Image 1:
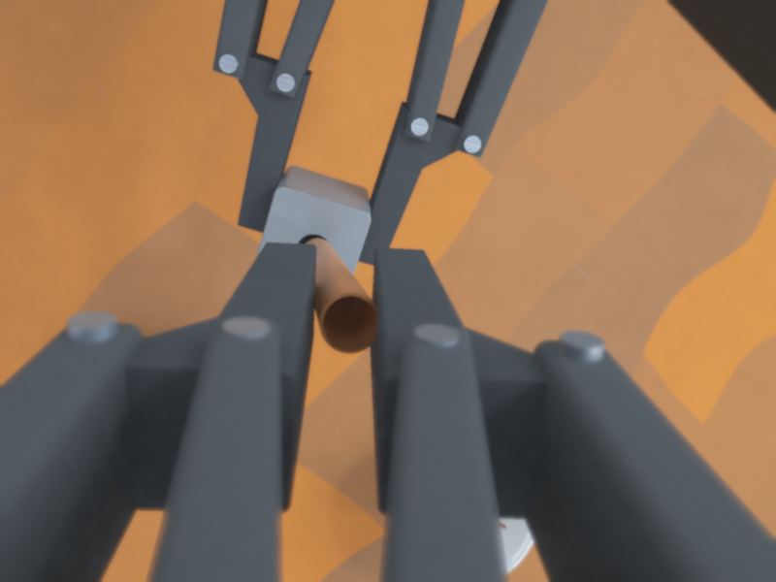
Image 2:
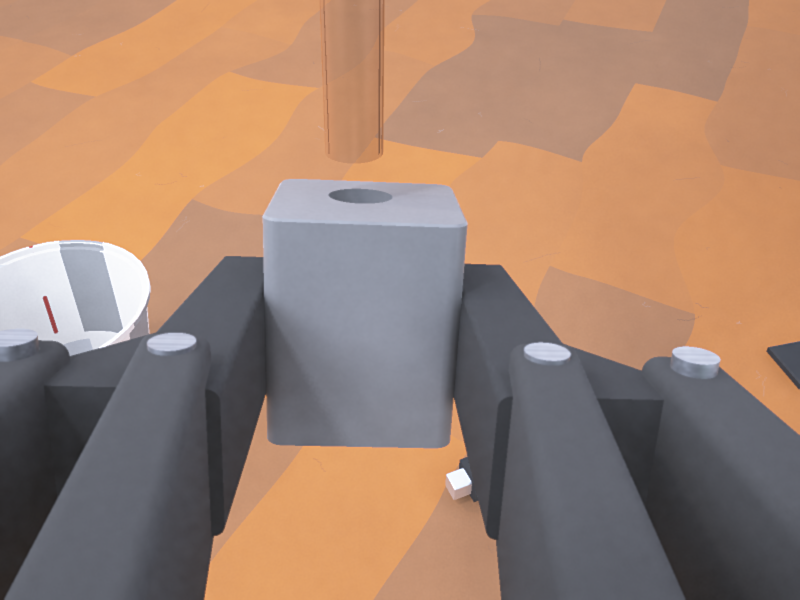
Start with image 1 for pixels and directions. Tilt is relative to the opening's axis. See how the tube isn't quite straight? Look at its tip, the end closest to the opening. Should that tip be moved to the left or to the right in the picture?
Right
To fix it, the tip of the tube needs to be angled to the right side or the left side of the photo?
It needs to be angled to the right side.
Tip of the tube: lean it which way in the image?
Right
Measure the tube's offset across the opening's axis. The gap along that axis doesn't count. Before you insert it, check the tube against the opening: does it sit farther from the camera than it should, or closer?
Closer
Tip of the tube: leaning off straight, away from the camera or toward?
Away
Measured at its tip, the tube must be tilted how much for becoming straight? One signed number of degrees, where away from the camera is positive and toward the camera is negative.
-12°
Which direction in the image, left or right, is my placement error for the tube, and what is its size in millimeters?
Right, 1.2 mm
